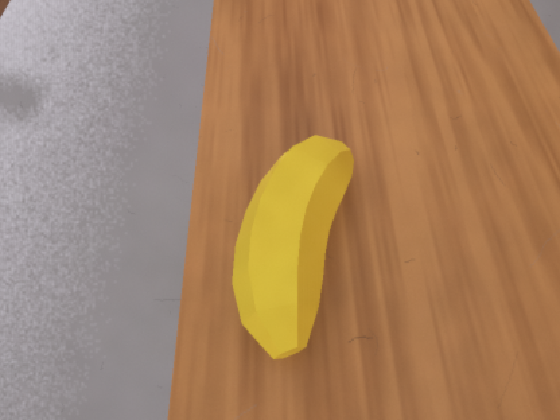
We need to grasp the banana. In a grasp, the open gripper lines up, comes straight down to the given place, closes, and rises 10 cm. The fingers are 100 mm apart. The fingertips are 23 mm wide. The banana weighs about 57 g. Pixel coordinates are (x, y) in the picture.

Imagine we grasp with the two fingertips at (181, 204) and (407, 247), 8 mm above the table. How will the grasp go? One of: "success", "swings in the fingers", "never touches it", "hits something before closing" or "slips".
success
